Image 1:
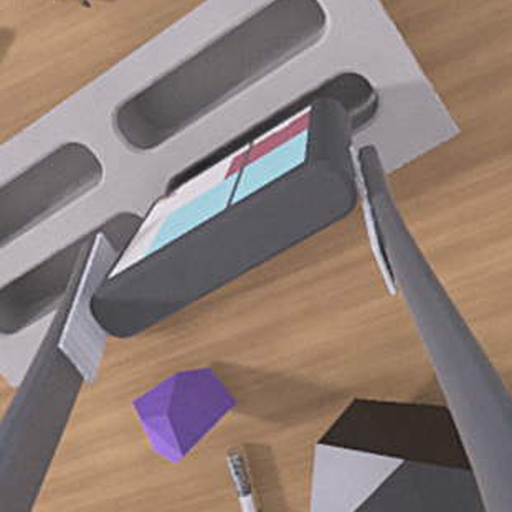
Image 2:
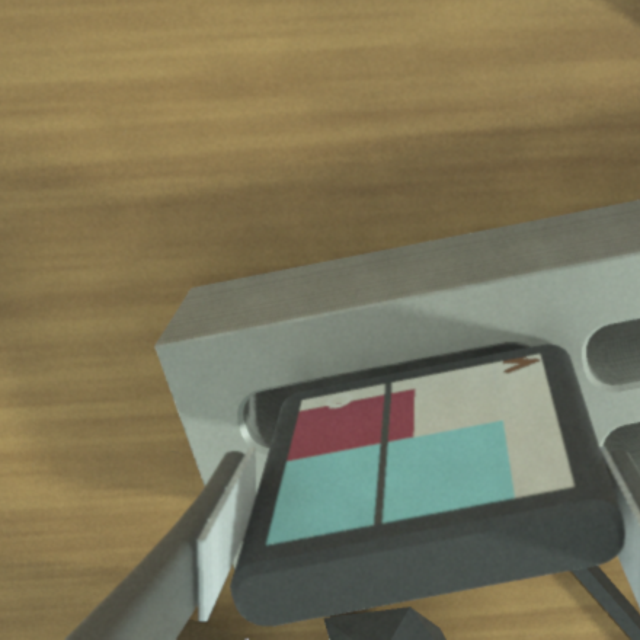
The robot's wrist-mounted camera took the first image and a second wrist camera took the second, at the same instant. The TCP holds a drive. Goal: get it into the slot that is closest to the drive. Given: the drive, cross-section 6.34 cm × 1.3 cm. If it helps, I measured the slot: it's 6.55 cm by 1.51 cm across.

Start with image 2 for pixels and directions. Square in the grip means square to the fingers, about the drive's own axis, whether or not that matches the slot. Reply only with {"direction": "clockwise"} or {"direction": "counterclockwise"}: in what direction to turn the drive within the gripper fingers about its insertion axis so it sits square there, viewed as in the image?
{"direction": "clockwise"}
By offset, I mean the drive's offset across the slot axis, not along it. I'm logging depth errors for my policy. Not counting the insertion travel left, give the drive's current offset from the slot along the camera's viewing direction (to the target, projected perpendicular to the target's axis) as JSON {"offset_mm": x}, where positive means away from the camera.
{"offset_mm": -3}
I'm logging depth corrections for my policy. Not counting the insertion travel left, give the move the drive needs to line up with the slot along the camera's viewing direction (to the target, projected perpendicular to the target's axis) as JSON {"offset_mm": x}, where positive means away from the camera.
{"offset_mm": 3}
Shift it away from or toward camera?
Away
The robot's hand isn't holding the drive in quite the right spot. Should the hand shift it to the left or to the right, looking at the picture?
It should shift it to the left.
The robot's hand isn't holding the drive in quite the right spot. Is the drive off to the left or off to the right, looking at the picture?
It's off to the right.
